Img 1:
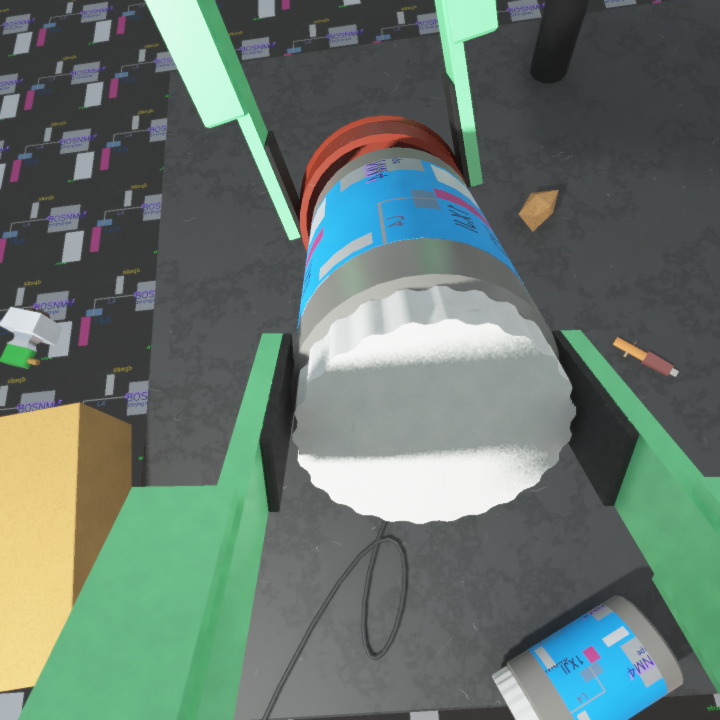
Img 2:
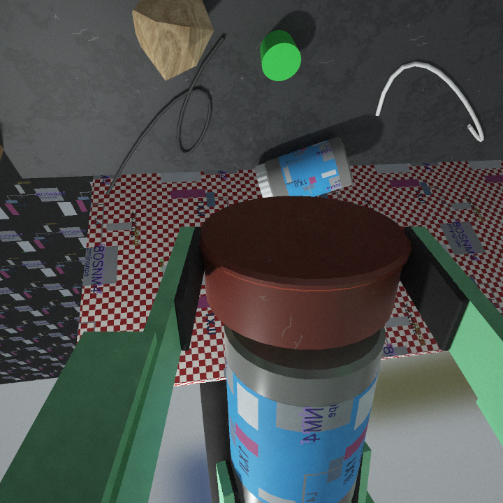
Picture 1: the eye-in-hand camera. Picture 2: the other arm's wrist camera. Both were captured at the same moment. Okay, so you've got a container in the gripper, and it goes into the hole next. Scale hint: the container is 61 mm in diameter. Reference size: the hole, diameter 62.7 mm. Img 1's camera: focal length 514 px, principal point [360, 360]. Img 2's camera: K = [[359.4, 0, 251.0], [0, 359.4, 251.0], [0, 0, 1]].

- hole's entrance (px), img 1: [385, 224]
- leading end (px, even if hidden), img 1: [393, 231]
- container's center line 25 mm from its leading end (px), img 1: [398, 260]
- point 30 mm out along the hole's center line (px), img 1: [391, 258]
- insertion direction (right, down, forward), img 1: [-0.02, -0.60, 0.80]
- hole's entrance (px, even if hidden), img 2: [297, 286]
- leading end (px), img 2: [302, 314]
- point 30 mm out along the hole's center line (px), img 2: [293, 348]
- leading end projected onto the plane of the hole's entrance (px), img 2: [304, 288]
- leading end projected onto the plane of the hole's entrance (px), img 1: [390, 219]
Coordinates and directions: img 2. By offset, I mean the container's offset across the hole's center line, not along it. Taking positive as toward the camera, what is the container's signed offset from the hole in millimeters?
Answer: +1.1 mm
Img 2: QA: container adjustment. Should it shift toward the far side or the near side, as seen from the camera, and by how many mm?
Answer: Far side, 1.1 mm
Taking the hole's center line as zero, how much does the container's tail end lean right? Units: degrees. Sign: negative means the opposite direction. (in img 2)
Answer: 0
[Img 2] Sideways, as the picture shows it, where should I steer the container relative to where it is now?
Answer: Further left
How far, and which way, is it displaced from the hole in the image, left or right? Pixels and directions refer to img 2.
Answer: 2.7 mm right
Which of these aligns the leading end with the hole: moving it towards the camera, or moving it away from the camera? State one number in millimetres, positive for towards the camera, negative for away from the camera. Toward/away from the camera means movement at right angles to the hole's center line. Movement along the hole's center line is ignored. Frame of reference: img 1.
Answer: -1.7
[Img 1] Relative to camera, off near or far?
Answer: Near
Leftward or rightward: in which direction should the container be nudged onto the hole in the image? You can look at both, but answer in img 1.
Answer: Leftward
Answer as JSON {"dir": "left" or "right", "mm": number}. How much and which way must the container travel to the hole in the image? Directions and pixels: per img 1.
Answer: {"dir": "left", "mm": 2.3}
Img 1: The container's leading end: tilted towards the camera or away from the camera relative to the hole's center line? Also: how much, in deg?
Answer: 0°
